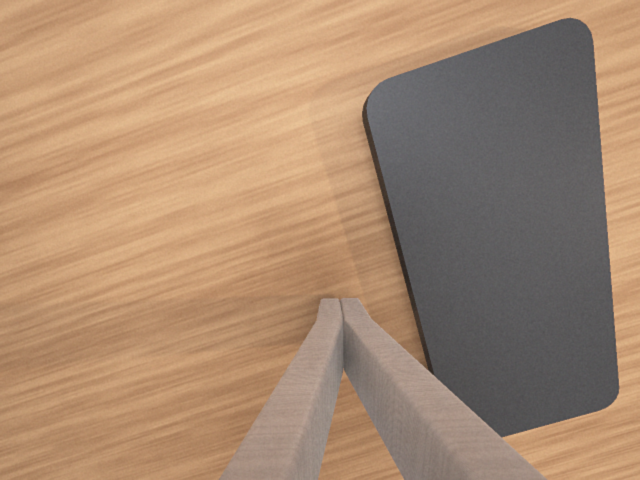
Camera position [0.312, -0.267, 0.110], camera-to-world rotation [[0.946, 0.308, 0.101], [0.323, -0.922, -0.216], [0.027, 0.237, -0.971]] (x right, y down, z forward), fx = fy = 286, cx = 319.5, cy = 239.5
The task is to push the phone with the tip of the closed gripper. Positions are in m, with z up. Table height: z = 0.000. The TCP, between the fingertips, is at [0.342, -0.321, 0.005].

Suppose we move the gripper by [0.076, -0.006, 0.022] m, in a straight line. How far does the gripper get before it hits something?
All the way
